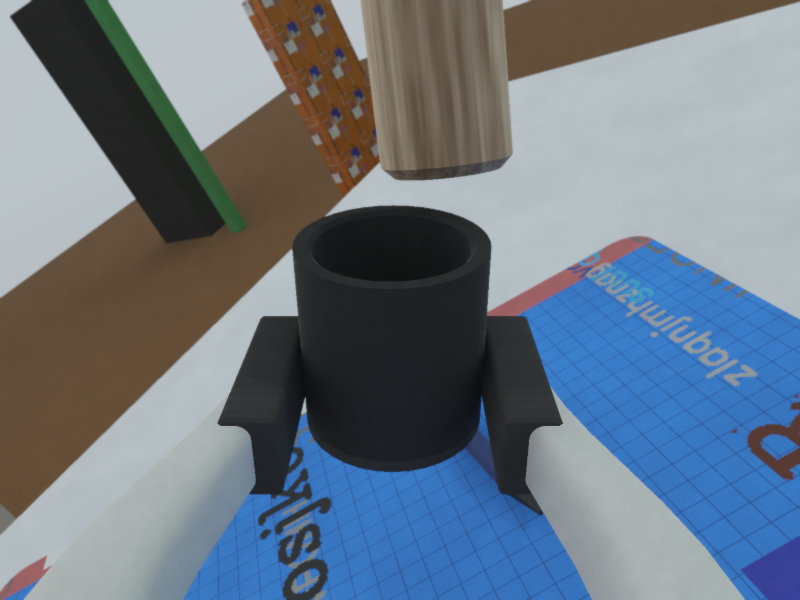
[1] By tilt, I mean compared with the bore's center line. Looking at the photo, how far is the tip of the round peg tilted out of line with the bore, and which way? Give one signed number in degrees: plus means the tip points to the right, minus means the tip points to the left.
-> 7°

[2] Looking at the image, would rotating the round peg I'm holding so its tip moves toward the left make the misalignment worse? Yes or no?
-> No

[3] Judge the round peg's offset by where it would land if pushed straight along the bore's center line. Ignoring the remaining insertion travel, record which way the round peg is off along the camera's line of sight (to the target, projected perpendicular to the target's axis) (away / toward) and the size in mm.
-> Away, 16 mm

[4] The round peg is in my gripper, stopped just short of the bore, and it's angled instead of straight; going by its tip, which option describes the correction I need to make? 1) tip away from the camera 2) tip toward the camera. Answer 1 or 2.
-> 1

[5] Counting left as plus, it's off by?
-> -9 mm
